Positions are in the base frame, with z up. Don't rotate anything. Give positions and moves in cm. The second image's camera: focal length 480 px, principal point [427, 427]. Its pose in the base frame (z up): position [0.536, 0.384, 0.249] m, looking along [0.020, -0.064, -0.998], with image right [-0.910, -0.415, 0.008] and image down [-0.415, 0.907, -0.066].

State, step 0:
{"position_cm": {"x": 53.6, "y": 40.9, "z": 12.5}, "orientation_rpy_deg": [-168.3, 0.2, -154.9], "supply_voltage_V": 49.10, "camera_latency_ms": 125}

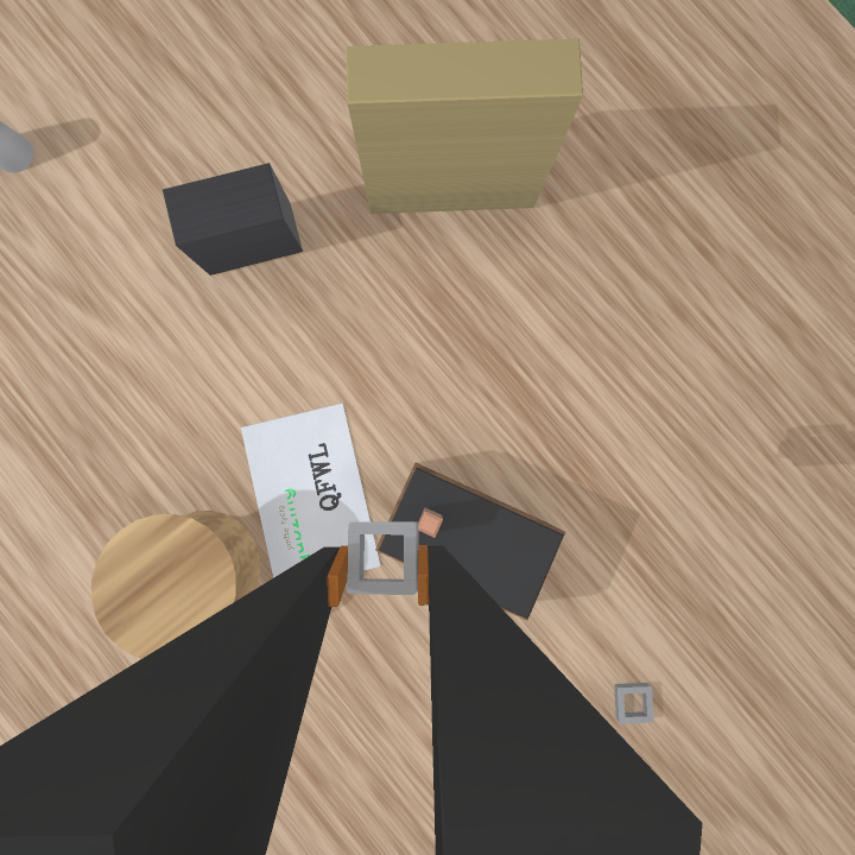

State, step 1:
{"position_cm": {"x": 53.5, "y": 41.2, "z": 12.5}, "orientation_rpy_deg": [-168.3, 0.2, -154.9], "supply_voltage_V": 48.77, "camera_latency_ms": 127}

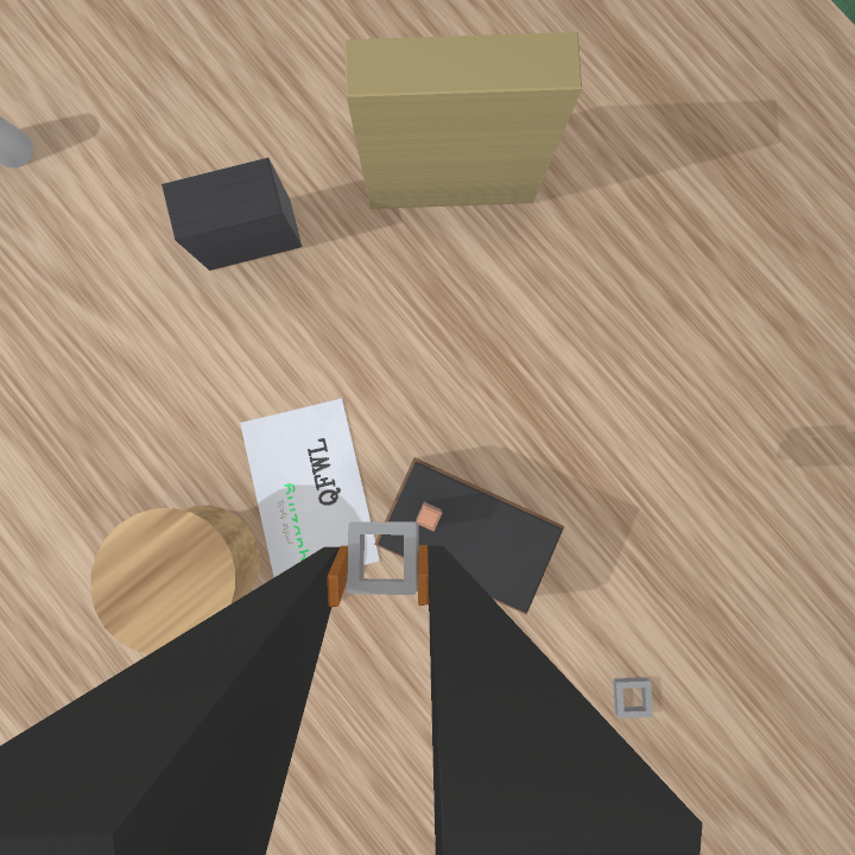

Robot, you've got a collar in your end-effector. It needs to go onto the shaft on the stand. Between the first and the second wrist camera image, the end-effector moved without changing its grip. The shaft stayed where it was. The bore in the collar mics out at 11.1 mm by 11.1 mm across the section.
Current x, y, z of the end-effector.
{"x": 53.5, "y": 41.2, "z": 12.5}
